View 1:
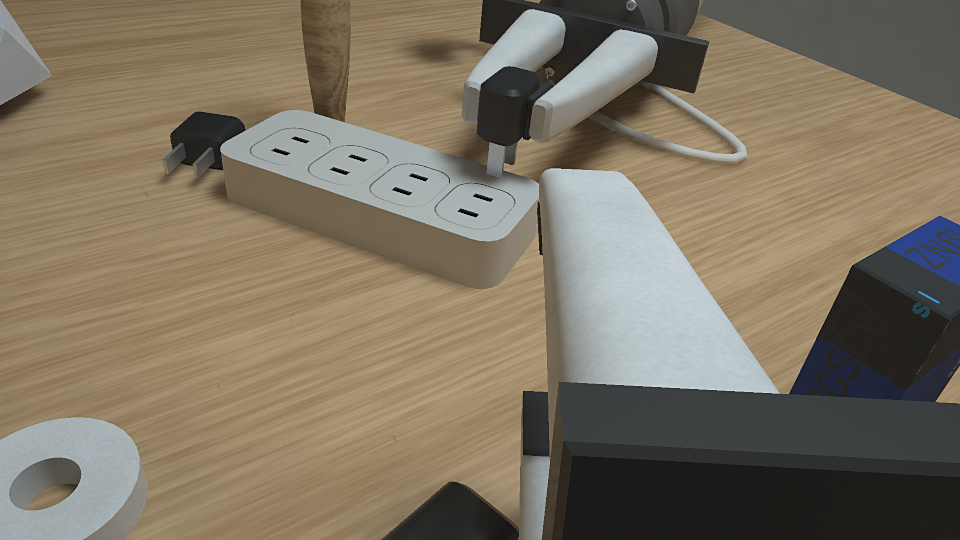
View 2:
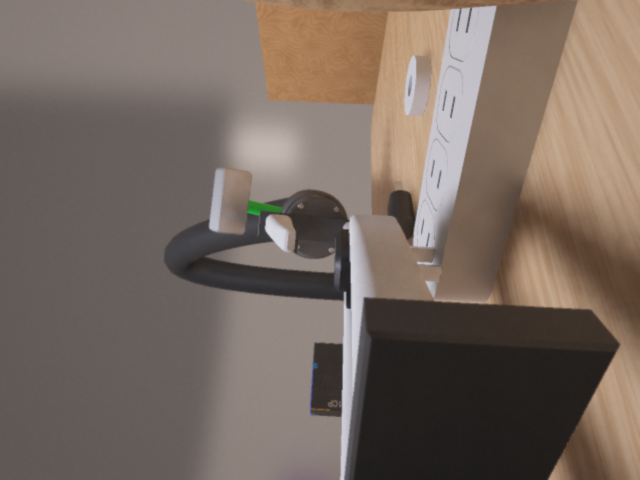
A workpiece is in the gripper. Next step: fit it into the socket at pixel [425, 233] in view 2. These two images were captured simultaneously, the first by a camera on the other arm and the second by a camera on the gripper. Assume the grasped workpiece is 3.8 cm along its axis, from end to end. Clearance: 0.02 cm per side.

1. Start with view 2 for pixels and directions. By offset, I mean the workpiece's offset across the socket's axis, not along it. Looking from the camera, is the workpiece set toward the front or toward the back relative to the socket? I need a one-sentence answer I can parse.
It is set toward the front.
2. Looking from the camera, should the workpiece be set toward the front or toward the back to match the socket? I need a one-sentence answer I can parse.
It should be set toward the back.
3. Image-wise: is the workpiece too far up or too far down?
Too far down
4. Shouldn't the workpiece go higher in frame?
Yes
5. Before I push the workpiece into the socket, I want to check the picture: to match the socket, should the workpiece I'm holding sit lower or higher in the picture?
higher
